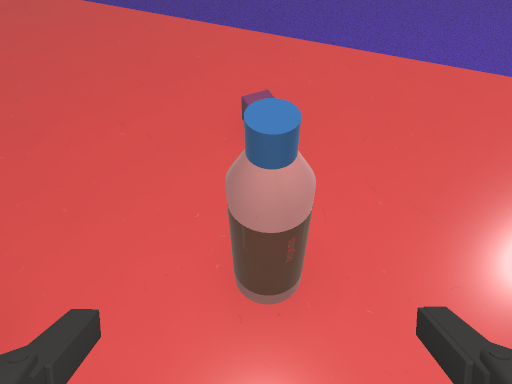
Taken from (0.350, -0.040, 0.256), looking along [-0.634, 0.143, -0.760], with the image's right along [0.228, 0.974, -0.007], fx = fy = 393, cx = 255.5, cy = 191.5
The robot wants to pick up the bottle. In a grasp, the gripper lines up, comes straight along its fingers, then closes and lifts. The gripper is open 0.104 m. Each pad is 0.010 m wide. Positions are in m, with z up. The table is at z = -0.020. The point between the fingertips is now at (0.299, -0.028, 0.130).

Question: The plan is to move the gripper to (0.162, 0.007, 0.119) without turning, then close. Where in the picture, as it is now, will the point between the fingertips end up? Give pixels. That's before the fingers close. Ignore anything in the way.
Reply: (263, 92)

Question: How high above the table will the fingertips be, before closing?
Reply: 0.139 m

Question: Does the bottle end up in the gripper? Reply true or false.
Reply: false
